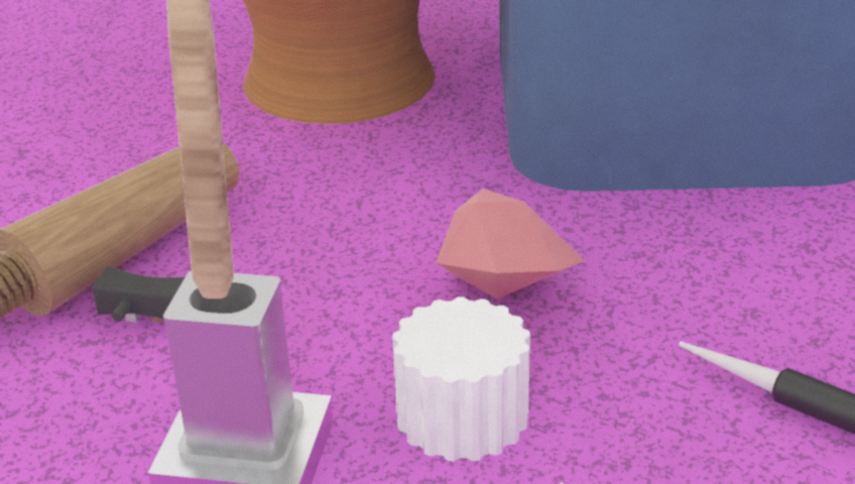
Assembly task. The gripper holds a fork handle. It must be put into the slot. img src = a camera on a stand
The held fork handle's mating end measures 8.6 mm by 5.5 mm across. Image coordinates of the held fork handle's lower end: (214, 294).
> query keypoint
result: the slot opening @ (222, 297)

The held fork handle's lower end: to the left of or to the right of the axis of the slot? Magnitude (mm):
1.6 mm left

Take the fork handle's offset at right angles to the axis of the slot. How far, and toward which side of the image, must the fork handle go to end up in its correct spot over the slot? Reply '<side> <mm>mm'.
right 1.6mm

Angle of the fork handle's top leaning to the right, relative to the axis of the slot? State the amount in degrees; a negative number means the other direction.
3

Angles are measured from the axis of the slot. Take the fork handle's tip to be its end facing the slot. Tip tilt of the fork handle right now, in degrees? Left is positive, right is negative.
+3°

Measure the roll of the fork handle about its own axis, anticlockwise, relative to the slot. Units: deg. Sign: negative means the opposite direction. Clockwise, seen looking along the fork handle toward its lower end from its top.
3

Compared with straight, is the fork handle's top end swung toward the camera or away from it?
The top end is swung away from the camera.

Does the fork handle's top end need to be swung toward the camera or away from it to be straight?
The top end needs to be swung toward the camera.

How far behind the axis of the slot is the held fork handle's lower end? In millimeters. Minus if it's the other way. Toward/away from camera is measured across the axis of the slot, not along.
-5.8

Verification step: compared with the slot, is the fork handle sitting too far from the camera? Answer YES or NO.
NO
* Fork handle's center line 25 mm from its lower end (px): (204, 181)
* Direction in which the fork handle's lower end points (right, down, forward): [0.01, 0.92, 0.40]
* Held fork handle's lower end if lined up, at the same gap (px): (220, 277)
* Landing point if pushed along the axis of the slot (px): (217, 314)
